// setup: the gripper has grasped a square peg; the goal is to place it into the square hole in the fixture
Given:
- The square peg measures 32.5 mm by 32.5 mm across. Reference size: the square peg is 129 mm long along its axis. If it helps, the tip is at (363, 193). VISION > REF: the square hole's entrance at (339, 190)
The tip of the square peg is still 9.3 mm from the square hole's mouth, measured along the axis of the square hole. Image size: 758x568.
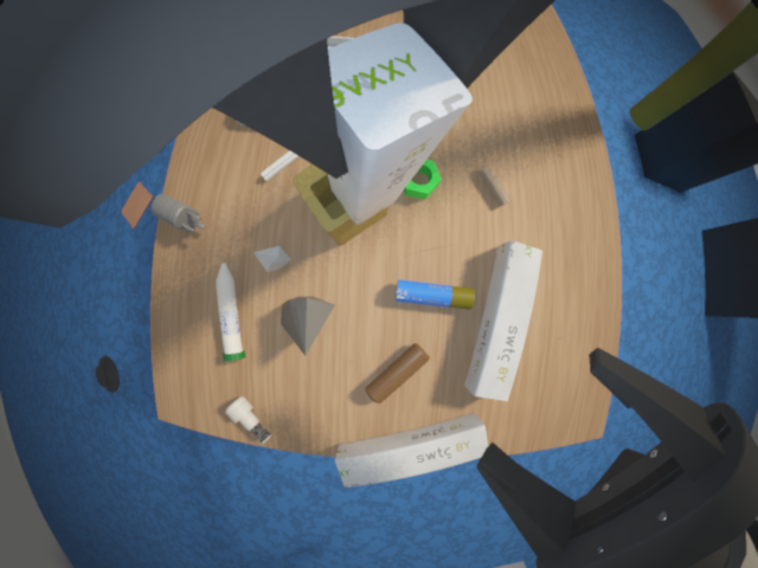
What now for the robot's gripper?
Swing the square peg's tail end 4° left and 8° away from the camera, pivoting on its tip. Move the square peg 0.0149 m left and 0.0107 m away from the camera. Then push it straight in.
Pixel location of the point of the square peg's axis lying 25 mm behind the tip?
(365, 183)
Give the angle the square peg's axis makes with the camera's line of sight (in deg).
14
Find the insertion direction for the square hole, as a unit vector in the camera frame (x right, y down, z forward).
[0.02, 0.03, 1.00]
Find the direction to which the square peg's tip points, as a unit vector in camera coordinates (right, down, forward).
[-0.10, -0.08, 0.99]
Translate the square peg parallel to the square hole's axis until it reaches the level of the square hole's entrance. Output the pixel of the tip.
(364, 197)
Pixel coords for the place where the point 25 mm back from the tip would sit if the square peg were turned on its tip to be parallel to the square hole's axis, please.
(360, 178)
